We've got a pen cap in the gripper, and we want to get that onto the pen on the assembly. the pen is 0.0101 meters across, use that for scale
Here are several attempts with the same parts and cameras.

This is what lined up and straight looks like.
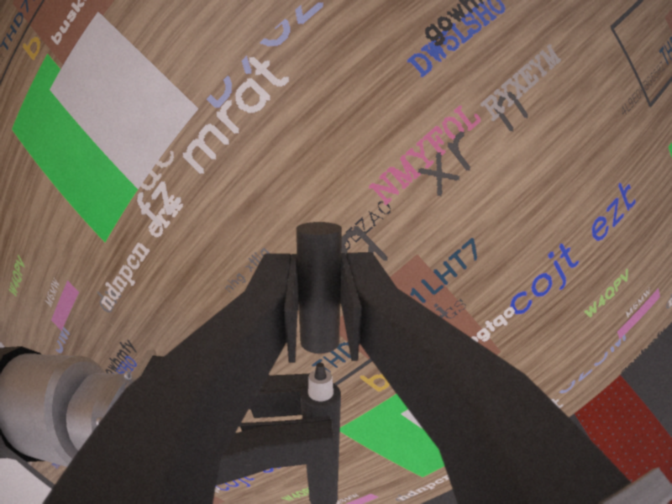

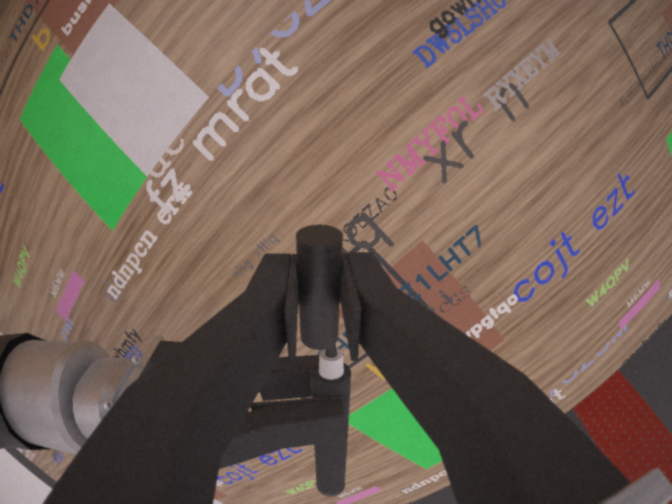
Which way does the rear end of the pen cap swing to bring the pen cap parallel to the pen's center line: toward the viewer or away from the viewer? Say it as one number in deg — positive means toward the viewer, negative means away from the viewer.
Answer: -10
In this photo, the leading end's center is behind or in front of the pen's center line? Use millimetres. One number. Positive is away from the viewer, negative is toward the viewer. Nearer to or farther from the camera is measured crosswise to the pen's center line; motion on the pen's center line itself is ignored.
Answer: -1
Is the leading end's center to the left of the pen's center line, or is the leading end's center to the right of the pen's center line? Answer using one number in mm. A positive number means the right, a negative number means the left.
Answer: -5
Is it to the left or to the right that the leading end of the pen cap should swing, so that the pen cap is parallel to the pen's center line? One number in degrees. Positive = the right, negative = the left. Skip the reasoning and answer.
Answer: 1
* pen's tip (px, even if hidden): (331, 342)
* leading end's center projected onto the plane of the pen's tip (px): (319, 344)

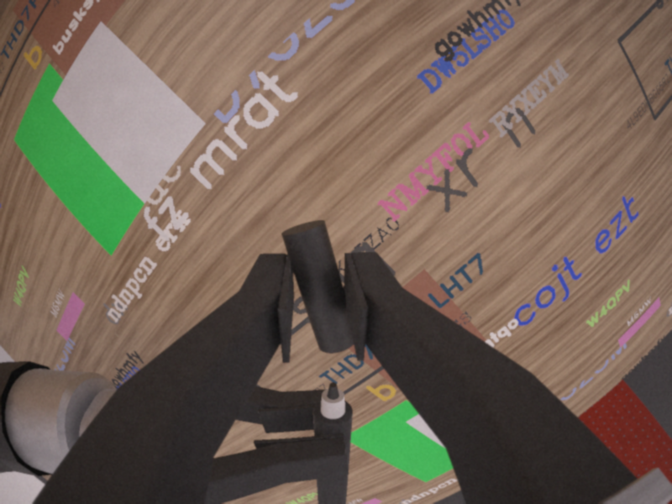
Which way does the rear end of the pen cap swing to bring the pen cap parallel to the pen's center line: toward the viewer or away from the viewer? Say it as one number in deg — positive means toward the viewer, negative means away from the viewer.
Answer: 4
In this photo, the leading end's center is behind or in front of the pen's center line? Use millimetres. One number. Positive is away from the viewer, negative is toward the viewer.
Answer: 0
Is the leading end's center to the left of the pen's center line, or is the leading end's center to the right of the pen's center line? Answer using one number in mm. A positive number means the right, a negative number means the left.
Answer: 2
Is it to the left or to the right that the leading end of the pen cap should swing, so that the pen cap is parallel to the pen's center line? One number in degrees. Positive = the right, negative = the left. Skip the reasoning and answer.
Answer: -16
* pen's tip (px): (333, 384)
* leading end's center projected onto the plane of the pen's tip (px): (337, 384)

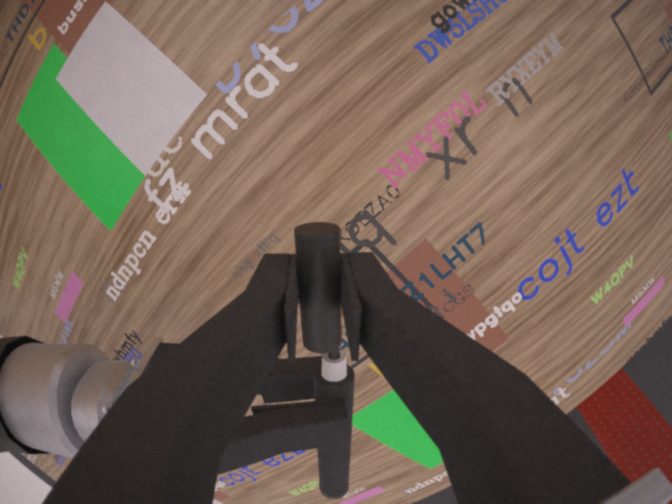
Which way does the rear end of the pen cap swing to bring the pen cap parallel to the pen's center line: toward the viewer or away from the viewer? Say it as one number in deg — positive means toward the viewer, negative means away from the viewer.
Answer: -1
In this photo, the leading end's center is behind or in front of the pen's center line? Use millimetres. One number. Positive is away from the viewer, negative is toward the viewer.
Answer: -2
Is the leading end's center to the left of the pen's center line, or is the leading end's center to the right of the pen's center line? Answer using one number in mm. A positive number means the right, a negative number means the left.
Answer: -4
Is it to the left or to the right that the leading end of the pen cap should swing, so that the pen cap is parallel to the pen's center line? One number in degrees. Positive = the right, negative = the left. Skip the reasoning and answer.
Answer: -2
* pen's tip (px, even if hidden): (334, 343)
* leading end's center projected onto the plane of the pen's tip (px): (322, 347)

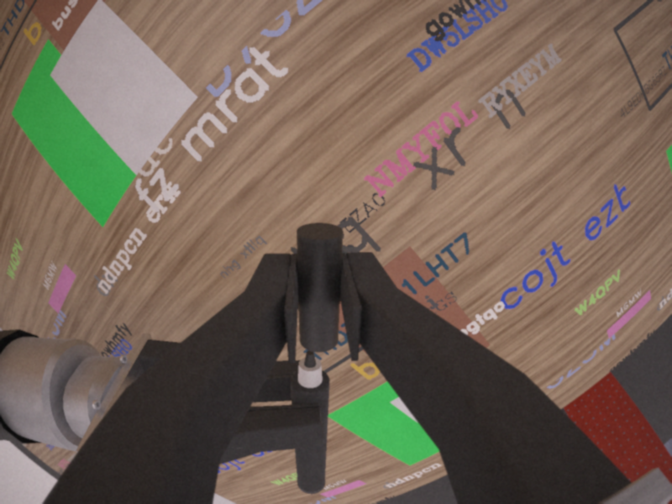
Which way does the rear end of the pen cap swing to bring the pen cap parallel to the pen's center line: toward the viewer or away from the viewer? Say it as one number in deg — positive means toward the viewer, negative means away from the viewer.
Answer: -2
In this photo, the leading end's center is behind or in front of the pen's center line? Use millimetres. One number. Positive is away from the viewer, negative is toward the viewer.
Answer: -4
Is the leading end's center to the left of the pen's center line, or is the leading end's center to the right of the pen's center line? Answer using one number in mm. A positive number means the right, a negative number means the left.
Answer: 3
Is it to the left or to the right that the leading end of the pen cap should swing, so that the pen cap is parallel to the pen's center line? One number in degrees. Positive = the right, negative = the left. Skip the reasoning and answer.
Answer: -1
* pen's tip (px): (310, 352)
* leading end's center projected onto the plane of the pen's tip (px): (318, 358)

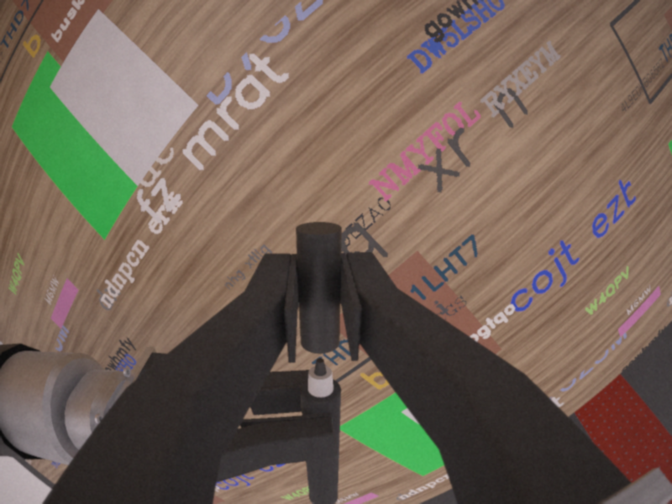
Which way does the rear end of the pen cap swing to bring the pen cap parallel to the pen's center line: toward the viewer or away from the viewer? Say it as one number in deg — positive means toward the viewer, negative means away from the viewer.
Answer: 0
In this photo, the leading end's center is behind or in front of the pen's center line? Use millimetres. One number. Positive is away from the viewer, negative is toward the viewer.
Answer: 0
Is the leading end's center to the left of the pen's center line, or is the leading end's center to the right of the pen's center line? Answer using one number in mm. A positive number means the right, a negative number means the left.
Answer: 0
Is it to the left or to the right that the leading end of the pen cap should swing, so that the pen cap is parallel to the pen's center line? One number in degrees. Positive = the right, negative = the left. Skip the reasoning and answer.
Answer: 0
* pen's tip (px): (320, 360)
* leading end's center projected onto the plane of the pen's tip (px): (320, 360)

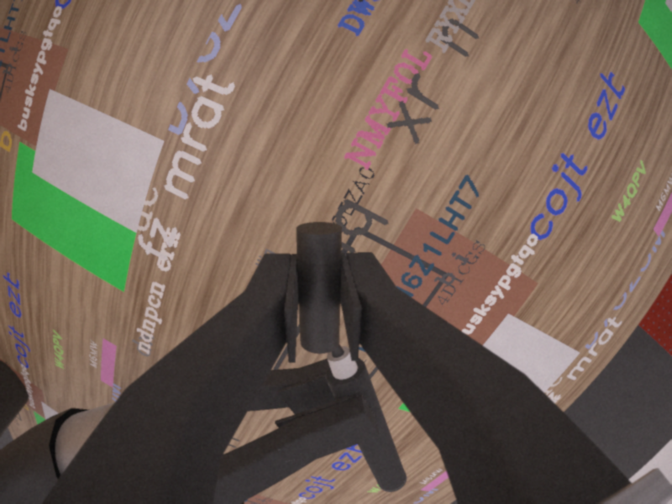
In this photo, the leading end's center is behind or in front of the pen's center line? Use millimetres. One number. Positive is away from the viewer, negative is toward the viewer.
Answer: -1
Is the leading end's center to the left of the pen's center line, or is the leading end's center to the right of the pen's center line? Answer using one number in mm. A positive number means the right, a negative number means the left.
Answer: -5
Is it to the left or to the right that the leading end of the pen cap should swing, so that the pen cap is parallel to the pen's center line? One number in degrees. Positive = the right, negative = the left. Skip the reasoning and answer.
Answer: 18
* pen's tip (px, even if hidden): (333, 341)
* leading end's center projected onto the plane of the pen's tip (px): (321, 347)

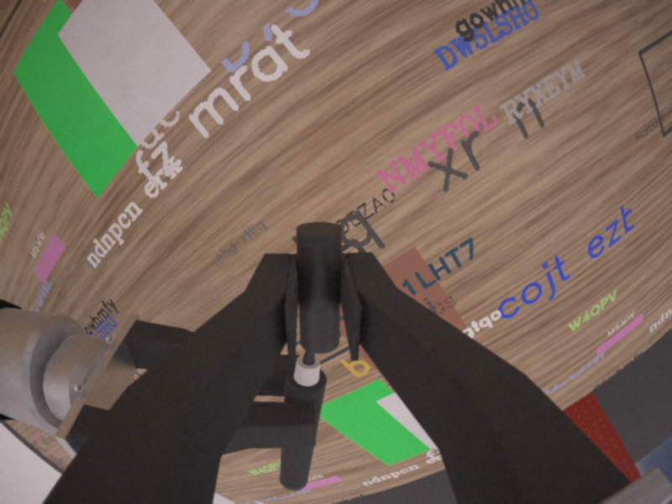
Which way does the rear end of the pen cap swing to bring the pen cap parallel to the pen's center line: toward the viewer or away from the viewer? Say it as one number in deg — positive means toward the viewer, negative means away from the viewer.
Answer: 4
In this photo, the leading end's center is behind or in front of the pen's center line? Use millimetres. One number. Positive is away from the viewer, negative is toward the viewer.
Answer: -1
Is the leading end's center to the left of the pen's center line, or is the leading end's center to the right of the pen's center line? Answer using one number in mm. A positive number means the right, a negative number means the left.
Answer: 3
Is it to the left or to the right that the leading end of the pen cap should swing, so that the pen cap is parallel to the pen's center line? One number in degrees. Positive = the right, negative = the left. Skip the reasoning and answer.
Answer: -8
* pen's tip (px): (310, 349)
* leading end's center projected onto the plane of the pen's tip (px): (318, 352)
